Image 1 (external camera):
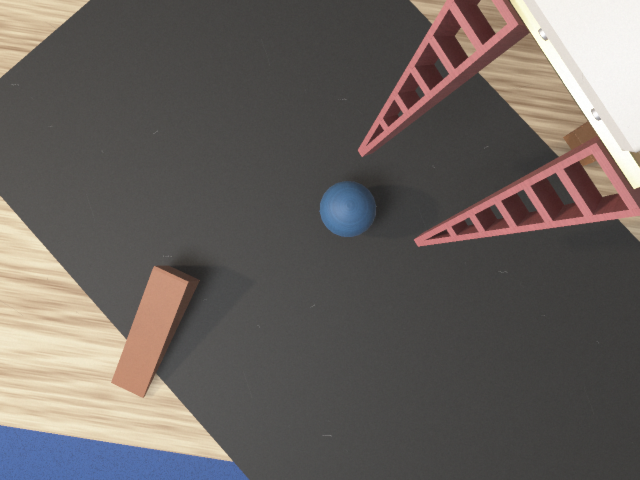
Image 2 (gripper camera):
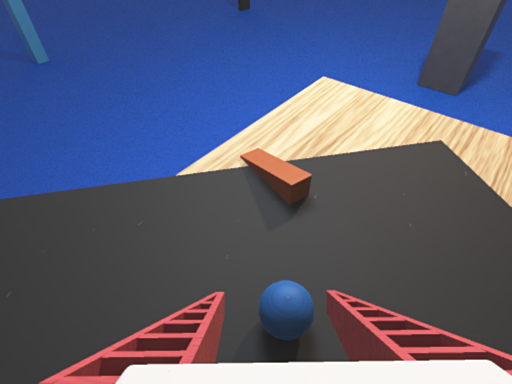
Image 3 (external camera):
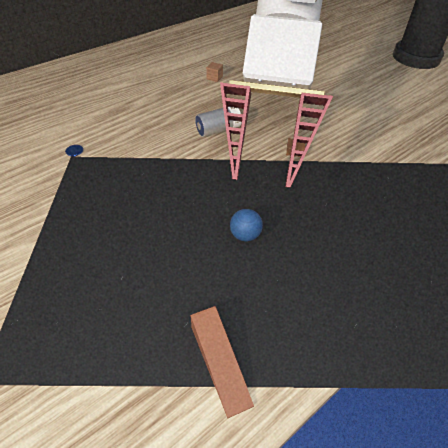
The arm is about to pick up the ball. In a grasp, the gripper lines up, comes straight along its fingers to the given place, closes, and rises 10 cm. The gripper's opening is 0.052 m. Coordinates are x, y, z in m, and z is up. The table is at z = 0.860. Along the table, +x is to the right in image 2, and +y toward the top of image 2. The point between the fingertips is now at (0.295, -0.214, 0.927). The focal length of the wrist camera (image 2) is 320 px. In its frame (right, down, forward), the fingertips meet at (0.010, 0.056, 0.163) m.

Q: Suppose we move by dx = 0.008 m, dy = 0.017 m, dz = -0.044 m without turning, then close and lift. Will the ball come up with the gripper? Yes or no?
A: Yes
